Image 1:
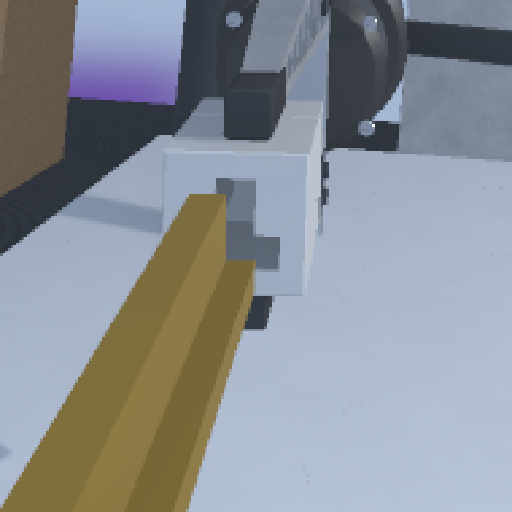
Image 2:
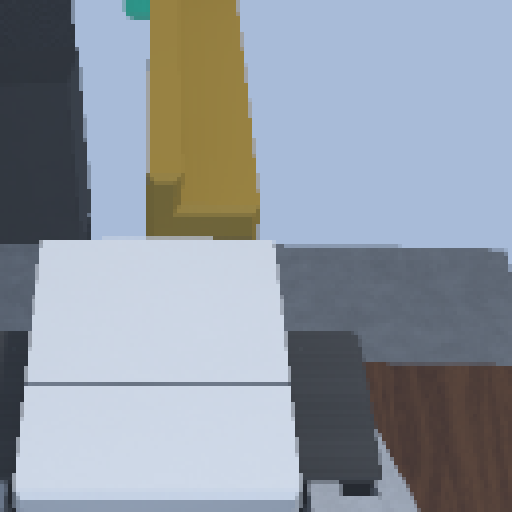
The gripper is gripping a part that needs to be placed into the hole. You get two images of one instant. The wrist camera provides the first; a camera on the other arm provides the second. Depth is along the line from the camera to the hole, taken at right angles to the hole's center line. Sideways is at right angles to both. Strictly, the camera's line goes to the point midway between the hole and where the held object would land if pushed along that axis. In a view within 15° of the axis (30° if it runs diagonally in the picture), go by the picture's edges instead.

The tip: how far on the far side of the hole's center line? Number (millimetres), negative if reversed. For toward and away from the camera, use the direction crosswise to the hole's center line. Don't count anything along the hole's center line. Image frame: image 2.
1
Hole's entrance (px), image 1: [234, 224]
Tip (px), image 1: [208, 239]
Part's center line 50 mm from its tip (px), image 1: [128, 407]
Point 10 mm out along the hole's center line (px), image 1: [225, 244]
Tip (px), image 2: [202, 226]
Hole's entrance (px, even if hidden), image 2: [157, 328]
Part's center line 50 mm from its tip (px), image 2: [195, 60]
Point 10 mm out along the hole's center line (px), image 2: [157, 281]
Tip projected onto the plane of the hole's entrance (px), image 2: [207, 333]
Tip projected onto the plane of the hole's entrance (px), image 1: [231, 191]

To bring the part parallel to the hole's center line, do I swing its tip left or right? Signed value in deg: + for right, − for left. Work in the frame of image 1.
0
